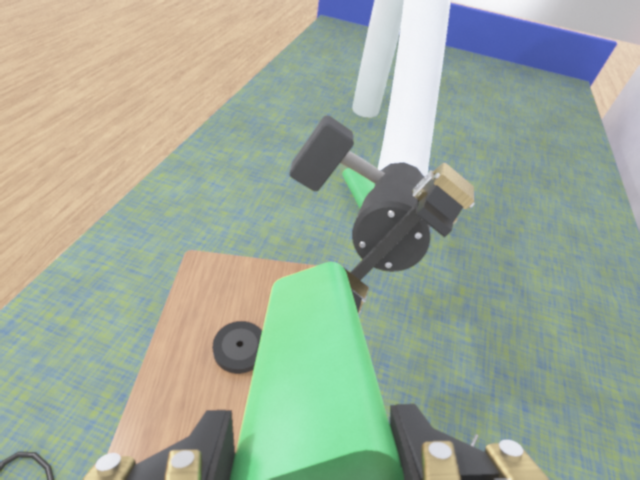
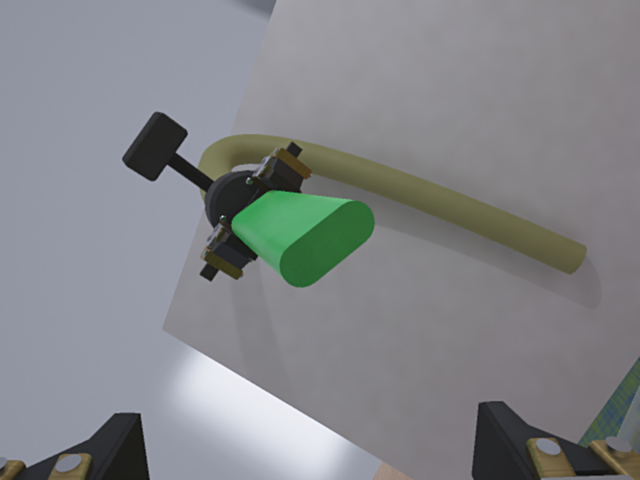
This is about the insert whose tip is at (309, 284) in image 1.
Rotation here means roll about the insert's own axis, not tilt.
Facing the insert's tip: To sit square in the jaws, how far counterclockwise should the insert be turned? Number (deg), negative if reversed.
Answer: 18.6

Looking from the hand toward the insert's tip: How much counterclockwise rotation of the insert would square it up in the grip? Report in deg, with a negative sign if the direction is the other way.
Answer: -18.6

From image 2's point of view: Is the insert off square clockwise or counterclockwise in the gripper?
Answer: Clockwise

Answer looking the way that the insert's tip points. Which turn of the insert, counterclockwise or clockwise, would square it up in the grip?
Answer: Clockwise
